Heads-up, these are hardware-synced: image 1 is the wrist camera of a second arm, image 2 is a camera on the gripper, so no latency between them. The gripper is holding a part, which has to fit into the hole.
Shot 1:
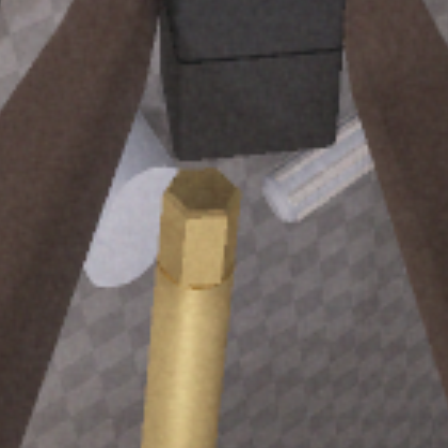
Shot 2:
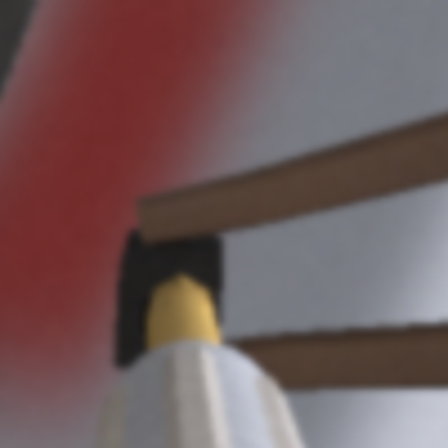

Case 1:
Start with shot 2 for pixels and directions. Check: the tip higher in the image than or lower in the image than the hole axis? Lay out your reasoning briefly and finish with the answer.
Tip at (179, 304), hole at (168, 318)
Gap along the axis ≈ 10.1 mm
Pushed straight in, it lands at (181, 288)
Its miss has a component of 29.3 px toward the top of the picture
Scale that way ≈ 5.97 px/mm
Offset = 29.3 / 5.97 = 4.9 mm
Answer: Higher

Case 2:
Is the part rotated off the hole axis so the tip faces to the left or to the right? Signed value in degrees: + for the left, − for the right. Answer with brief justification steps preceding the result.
Tip at (179, 304)
50 mm back along its center line: (188, 383)
If it were straight, that would be at (169, 407)
The difference has a component of 18.5 px to the right
At about 8.18 px/mm, that's 18.5 / 8.18 = 2.3 mm
Its tail end leans asin(2.3 / 50) = 3° that way, so its tip points to the left
Answer: 3

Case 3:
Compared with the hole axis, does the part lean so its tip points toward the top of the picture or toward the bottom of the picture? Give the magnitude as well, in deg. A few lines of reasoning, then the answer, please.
Tip at (179, 304)
50 mm back along its center line: (188, 383)
If it were straight, that would be at (169, 407)
The difference has a component of 24.1 px toward the top of the picture
At about 7.83 px/mm, that's 24.1 / 7.83 = 3.1 mm
Its tail end leans asin(3.1 / 50) = 4° that way, so its tip points toward the bottom of the picture
Answer: 4 degrees down

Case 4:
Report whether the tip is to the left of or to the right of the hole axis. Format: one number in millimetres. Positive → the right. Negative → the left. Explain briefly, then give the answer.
Tip at (179, 304), hole at (168, 318)
Gap along the axis ≈ 10.1 mm
Pushed straight in, it lands at (181, 288)
Its miss has a component of 13.0 px to the right
Scale that way ≈ 6.16 px/mm
Offset = 13.0 / 6.16 = 2.1 mm
Answer: 2.1

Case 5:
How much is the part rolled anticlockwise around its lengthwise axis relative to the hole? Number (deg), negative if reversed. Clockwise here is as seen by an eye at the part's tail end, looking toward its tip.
1
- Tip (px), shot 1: (202, 188)
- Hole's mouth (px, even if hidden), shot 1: (244, 104)
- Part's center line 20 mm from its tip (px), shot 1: (189, 325)
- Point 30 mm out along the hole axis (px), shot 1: (236, 301)
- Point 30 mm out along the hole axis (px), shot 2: (161, 373)
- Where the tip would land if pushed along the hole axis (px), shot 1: (204, 118)
